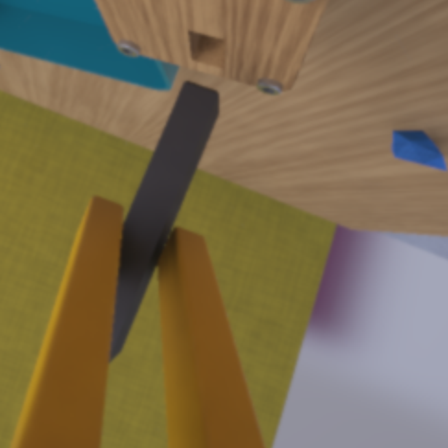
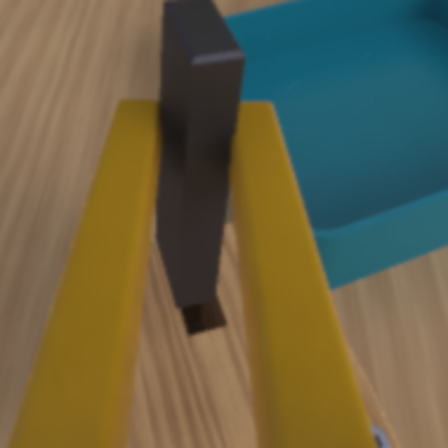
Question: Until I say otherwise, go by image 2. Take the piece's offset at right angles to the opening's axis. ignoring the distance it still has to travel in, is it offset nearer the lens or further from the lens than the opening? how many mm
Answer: nearer the lens, 2 mm
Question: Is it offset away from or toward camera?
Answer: Toward
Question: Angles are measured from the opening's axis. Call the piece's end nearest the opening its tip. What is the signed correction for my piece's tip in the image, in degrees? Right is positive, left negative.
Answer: 3°
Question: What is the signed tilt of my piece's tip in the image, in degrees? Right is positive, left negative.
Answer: -3°
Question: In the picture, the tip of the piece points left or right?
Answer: left
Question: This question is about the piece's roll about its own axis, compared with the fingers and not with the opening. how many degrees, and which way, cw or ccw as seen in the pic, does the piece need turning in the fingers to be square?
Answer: 17° cw
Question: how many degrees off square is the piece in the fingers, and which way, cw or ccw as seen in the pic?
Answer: 17° ccw
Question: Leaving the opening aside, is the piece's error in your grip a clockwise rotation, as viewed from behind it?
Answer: No
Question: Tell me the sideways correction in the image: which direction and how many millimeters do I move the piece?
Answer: Right, 3 mm
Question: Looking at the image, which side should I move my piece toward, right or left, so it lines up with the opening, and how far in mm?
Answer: Right, 3 mm
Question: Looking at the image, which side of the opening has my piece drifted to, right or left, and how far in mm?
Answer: Left, 3 mm
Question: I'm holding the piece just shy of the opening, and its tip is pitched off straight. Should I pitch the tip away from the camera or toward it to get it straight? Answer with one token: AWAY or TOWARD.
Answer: AWAY
